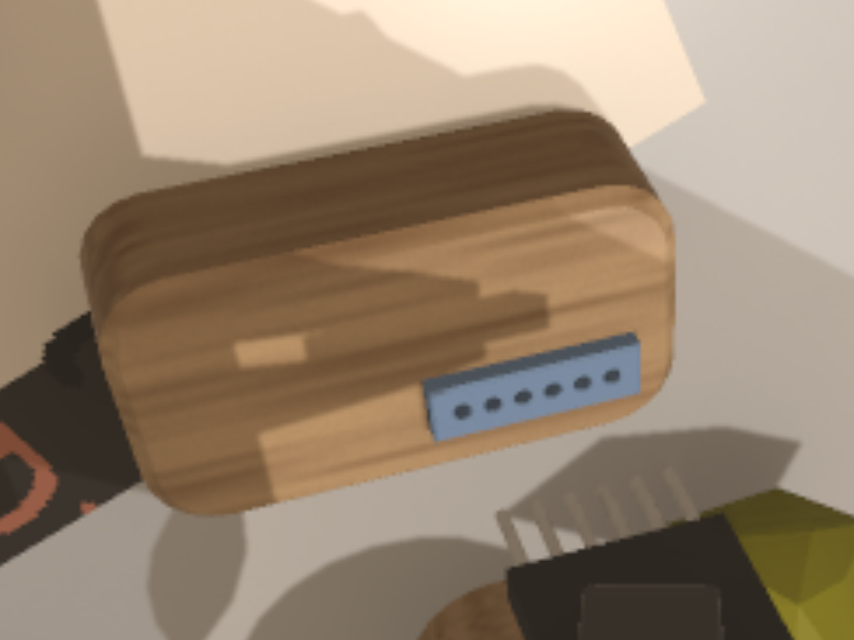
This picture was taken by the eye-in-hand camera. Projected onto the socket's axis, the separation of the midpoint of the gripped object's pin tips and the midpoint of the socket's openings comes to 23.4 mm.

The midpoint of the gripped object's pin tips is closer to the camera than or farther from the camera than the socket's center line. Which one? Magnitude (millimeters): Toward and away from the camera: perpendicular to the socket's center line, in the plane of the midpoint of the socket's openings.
6.8 mm closer
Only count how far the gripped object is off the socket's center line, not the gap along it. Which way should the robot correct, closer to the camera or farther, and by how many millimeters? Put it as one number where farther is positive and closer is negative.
+6.8 mm
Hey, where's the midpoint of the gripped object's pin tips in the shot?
(586, 493)
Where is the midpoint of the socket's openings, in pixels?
(538, 395)
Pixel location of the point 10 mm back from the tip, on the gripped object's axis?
(618, 561)
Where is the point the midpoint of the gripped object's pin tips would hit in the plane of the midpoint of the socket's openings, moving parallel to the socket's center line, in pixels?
(518, 352)
